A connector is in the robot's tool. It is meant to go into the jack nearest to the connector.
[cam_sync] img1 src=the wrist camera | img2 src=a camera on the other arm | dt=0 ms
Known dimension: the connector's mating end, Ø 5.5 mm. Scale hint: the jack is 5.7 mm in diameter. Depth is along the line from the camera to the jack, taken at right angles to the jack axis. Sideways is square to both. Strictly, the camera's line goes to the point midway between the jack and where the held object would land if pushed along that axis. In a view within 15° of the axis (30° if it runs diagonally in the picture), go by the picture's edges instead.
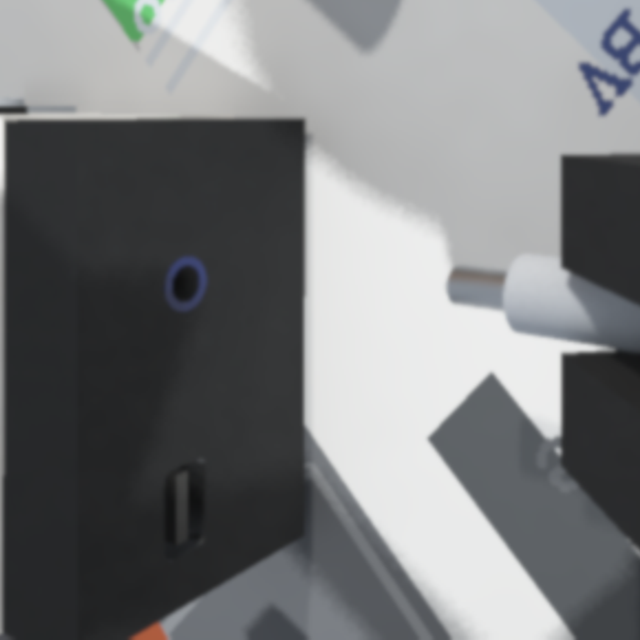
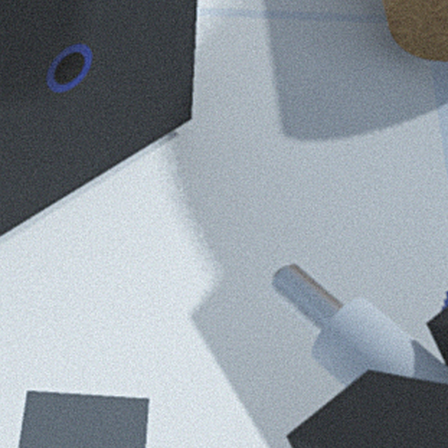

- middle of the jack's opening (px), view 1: [185, 283]
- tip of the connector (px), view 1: [452, 284]
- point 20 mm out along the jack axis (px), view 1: [285, 298]
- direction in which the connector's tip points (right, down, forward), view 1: [-0.82, 0.00, 0.57]
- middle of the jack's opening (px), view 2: [69, 68]
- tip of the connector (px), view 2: [279, 276]
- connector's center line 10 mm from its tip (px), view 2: [334, 324]
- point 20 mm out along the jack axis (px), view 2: [157, 147]
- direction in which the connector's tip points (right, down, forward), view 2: [-0.62, -0.57, 0.54]
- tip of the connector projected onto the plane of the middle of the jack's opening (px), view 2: [87, 100]
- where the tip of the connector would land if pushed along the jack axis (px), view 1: [227, 257]
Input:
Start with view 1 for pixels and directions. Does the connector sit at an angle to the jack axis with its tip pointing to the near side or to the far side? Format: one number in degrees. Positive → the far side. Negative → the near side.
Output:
+2.7
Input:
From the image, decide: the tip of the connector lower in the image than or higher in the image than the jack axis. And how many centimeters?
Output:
0.48 cm higher
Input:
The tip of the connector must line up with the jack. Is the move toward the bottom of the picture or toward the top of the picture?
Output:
down
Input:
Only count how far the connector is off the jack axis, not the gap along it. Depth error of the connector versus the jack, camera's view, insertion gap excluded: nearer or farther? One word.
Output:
farther
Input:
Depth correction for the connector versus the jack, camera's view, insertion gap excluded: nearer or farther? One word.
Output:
nearer
